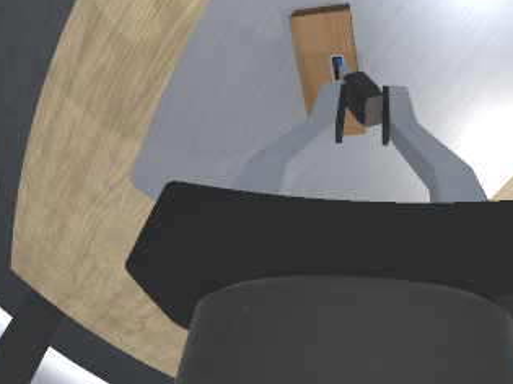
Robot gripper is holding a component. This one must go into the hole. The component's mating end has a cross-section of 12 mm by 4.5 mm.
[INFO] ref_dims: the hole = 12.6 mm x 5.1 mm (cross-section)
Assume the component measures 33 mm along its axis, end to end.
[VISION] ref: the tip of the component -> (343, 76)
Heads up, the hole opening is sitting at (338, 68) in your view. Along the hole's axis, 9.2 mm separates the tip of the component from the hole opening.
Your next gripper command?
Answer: Swing the component's rear end 24.8 degrees left and 5.1 degrees to the near side, pivoting on its tip. Twist it 6.6 degrees counterclockwise, as seen from its rear end. Move the component 2.9 mm left and 0.6 mm to the near side. Then slide it straight in.

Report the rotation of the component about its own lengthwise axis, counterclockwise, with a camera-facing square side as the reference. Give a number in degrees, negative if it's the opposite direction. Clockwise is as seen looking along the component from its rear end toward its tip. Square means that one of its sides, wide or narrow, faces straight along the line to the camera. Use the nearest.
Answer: -35.5
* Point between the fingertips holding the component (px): (364, 93)
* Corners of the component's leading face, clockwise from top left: (339, 66), (347, 64), (347, 86), (339, 88)
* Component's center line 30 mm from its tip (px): (371, 108)
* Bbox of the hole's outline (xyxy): [331, 56, 344, 80]
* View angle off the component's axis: 36.2 degrees
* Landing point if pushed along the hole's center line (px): (343, 69)
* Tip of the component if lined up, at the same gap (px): (337, 75)
